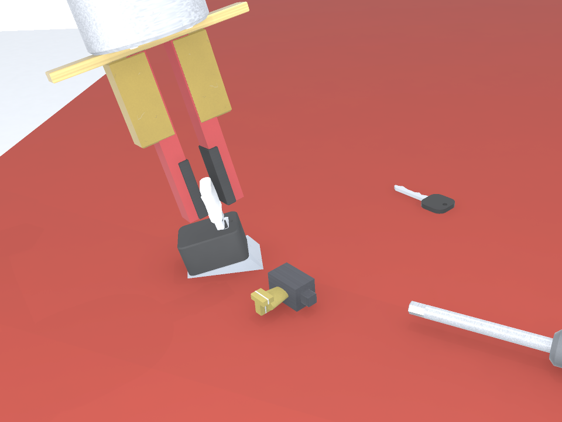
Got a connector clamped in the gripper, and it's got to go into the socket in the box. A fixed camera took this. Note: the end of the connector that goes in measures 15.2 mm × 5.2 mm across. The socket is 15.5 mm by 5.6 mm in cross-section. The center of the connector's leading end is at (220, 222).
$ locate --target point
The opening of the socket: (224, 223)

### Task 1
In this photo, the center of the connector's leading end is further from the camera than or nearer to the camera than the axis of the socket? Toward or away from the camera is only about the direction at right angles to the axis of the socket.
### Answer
nearer
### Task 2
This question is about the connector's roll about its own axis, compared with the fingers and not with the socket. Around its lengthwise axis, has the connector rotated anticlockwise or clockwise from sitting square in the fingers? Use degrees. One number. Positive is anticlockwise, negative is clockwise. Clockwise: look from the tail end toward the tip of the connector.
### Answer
-27
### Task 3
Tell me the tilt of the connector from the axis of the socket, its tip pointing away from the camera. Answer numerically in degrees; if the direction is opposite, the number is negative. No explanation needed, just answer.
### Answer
+11
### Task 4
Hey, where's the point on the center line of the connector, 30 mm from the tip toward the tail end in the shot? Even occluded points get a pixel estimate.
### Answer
(206, 189)
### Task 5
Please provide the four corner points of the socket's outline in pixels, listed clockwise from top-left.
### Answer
(220, 219), (227, 216), (228, 227), (220, 229)
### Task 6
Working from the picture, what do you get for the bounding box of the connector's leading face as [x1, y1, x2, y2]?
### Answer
[216, 214, 224, 230]
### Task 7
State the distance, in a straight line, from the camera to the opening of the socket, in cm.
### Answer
45.0 cm
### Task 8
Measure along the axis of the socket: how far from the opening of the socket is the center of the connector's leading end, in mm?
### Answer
12.8 mm
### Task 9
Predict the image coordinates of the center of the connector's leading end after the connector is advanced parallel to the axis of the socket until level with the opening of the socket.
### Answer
(226, 237)
